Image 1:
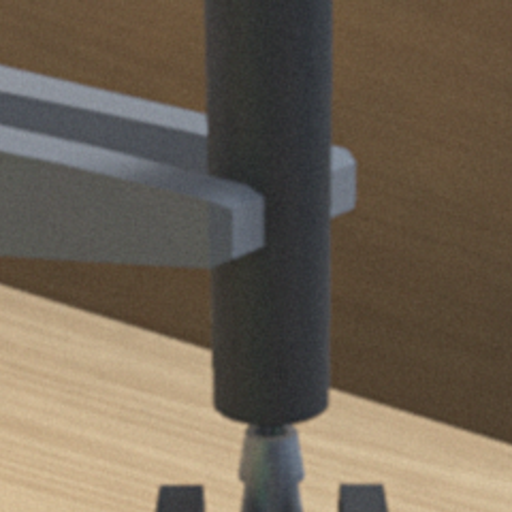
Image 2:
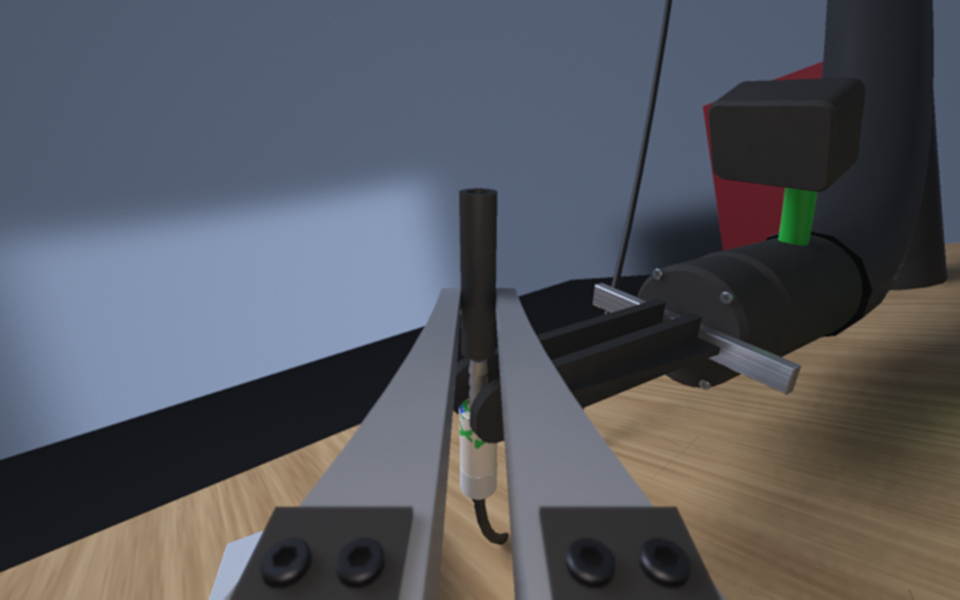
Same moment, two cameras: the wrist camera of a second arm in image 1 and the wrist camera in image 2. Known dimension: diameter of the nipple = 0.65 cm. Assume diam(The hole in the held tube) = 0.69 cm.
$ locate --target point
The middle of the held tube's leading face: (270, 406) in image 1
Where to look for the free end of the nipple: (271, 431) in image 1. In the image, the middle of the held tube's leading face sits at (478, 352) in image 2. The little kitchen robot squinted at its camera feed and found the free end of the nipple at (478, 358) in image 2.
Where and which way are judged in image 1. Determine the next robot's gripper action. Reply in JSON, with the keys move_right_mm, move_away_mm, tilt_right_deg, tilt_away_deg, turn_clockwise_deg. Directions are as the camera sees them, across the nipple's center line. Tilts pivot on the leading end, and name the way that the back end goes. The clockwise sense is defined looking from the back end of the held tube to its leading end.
{"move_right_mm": 0.0, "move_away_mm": 0.0, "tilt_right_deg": 0, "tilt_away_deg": 0, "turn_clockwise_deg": 0}
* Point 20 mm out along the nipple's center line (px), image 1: (269, 221)
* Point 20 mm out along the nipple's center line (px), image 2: (478, 303)
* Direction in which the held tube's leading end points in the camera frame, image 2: [0.00, 0.92, 0.40]
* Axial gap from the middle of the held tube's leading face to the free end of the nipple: 2.5 mm
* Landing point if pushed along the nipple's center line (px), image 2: (478, 358)
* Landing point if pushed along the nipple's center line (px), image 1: (271, 431)
